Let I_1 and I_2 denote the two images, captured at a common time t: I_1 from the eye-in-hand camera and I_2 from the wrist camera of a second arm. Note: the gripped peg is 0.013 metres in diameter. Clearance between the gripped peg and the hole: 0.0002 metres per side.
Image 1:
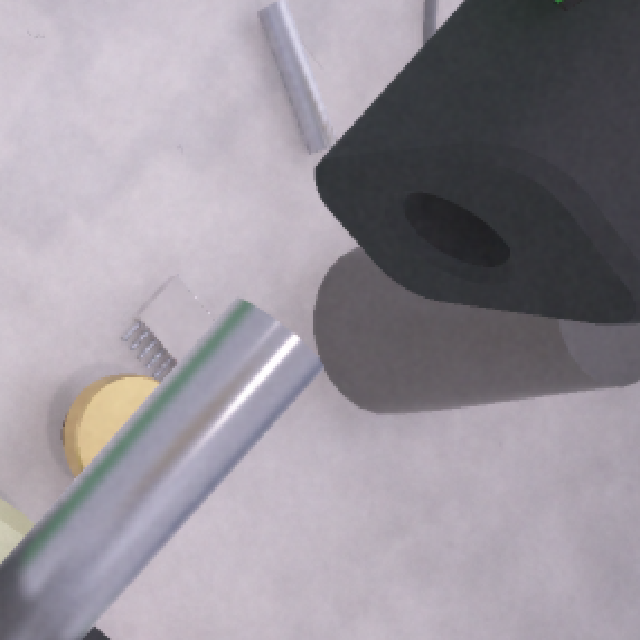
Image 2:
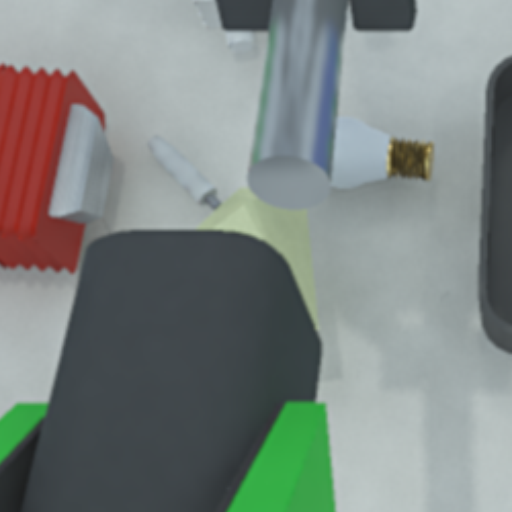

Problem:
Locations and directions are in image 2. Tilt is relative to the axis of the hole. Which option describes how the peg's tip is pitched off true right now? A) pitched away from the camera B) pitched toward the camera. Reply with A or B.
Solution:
B
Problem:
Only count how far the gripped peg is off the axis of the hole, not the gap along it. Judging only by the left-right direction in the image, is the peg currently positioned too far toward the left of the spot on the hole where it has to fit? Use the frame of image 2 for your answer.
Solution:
No
